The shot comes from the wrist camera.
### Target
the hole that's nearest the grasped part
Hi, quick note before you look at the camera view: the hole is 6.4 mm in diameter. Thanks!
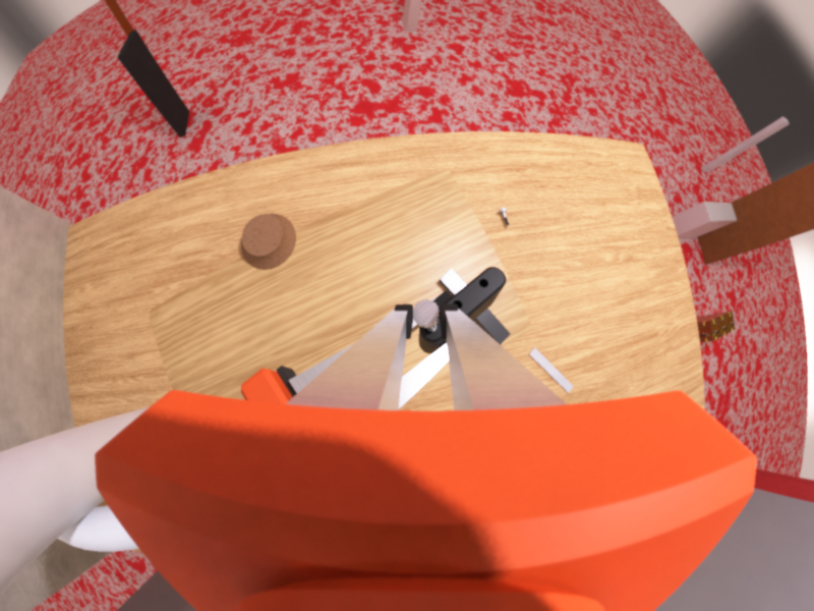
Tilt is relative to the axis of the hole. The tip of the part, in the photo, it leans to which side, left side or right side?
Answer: right
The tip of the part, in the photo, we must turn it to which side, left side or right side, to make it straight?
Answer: left
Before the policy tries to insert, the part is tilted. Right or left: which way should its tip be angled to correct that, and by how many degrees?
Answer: Left, 9 degrees
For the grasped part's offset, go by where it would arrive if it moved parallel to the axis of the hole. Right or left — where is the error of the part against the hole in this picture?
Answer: Right
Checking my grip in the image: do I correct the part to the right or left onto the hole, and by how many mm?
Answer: Left, 1.6 mm
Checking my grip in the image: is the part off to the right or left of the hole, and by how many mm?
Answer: Right, 1.6 mm
